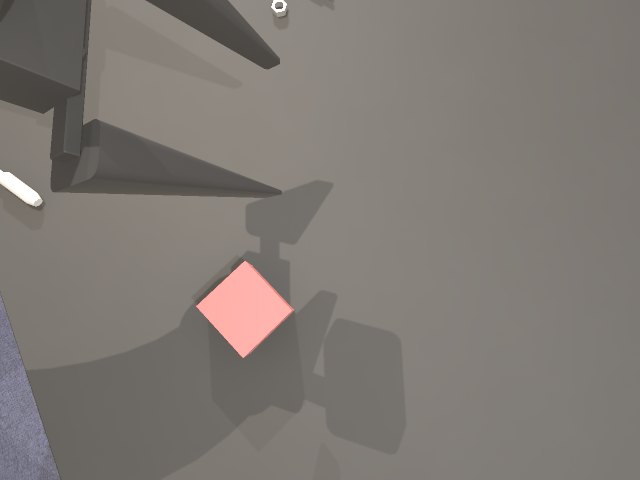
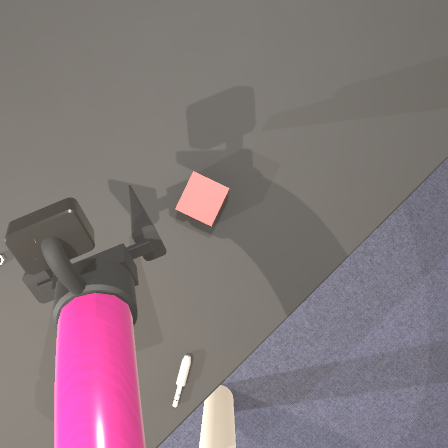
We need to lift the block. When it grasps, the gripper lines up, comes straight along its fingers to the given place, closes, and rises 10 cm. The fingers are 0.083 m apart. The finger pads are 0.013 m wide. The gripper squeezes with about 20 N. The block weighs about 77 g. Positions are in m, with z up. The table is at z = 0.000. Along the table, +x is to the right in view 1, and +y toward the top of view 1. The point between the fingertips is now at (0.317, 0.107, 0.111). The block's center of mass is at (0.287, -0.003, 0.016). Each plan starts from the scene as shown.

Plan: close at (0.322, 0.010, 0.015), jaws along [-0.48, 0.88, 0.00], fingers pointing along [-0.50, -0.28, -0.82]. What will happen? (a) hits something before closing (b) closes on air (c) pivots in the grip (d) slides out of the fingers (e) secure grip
b

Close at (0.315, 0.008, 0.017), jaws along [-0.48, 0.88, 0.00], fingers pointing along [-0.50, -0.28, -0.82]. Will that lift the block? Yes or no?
No

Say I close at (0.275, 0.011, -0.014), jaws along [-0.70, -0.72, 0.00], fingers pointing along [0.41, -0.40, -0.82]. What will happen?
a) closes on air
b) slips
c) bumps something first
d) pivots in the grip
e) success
c

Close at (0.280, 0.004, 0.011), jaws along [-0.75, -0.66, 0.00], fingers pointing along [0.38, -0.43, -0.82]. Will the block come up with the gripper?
Yes.

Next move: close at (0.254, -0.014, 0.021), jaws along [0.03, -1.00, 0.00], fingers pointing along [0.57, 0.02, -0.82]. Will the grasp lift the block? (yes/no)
no

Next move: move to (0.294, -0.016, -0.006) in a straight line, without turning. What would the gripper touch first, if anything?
The block
